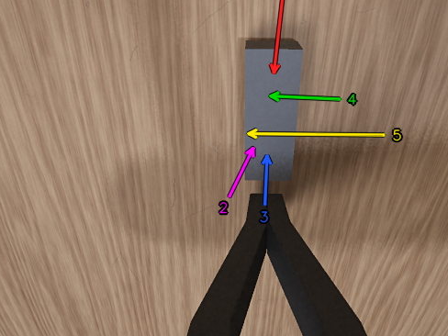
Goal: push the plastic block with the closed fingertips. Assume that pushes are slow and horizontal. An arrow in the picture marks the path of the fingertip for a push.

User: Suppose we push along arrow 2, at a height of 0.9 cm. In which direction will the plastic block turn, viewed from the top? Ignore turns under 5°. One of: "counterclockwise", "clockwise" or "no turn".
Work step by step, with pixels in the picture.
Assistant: The push goes from (229, 196) to (253, 148).
In the picture, it goes mostly up.
The center of mass is at (269, 114).
The push's line passes through the center of mass.
Pushing up, through the center of mass, slides it with almost no turn.
Answer: no turn
